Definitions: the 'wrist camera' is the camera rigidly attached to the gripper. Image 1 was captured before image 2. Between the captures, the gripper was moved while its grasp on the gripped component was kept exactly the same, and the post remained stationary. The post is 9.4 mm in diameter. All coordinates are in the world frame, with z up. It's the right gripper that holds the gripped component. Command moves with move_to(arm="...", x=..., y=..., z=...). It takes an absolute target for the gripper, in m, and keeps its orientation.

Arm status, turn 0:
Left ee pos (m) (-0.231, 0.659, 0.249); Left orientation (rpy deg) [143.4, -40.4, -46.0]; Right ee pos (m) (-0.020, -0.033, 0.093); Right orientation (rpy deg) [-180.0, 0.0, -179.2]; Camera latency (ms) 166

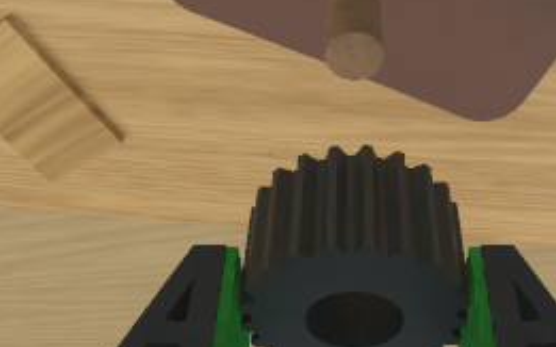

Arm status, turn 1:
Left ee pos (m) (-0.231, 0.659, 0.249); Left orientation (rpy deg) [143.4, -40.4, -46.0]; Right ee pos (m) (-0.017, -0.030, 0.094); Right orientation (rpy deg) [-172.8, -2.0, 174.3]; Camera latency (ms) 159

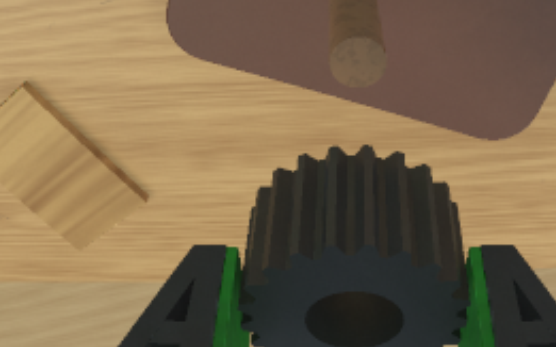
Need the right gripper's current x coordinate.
-0.017
